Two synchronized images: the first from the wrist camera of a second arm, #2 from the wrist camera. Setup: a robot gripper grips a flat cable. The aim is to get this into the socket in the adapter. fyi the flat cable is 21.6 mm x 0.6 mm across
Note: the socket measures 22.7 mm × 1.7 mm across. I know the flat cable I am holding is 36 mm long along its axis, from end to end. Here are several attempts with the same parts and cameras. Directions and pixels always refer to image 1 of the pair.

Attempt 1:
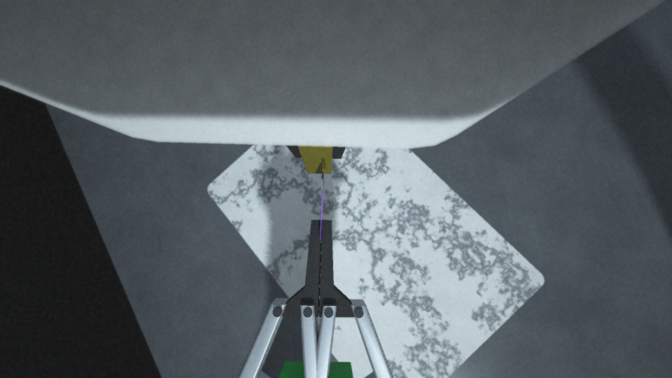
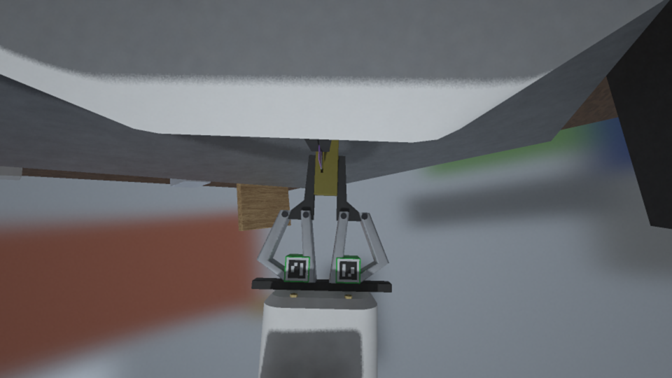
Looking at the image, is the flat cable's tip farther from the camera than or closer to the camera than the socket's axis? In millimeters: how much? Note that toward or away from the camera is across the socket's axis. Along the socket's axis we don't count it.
0.0 mm

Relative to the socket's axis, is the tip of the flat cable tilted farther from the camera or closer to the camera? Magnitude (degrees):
0°

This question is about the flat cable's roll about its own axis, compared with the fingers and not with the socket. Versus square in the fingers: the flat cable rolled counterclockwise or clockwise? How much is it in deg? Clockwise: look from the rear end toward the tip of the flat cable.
0°

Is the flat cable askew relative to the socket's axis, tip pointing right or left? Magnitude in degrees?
0°

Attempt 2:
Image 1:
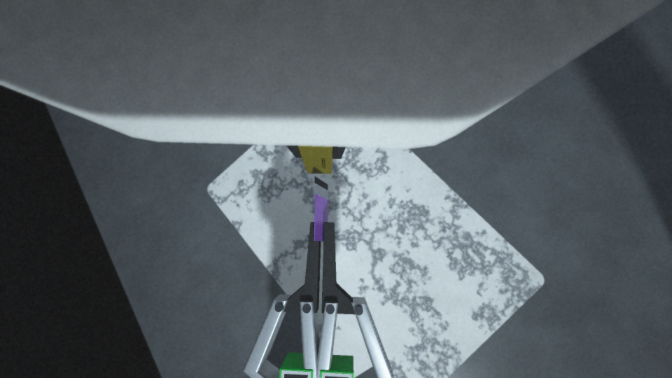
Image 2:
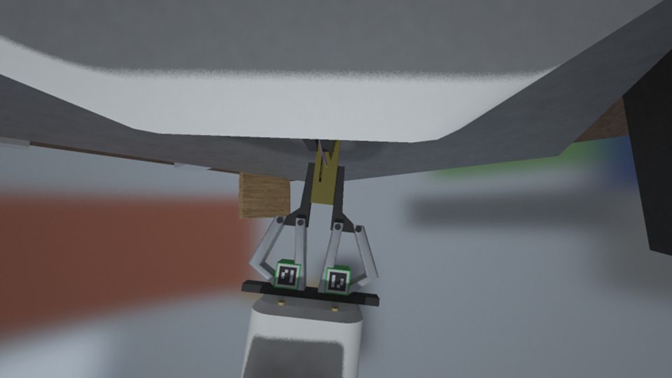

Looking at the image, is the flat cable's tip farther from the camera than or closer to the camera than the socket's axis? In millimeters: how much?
Farther, 8.1 mm

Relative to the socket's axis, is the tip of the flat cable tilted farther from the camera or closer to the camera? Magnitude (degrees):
Farther, 1°

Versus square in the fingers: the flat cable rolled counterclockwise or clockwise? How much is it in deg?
Counterclockwise, 14°

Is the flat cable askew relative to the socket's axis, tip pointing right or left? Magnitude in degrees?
Left, 2°
